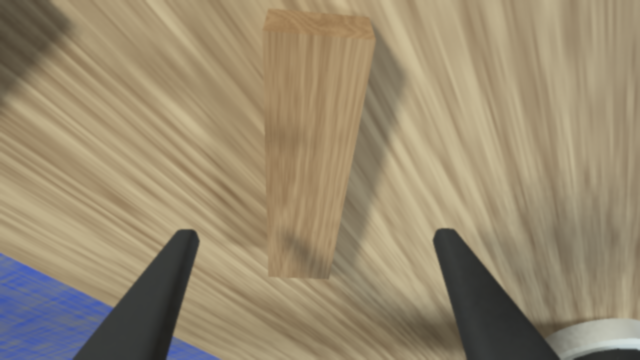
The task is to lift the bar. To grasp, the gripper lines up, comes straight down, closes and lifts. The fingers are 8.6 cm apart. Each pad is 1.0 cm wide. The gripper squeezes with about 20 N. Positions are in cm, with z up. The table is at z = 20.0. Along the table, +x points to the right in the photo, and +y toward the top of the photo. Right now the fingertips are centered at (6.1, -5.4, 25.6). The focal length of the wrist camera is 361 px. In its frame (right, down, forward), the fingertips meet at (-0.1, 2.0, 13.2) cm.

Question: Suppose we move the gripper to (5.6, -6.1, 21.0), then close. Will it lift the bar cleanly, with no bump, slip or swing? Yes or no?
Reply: Yes
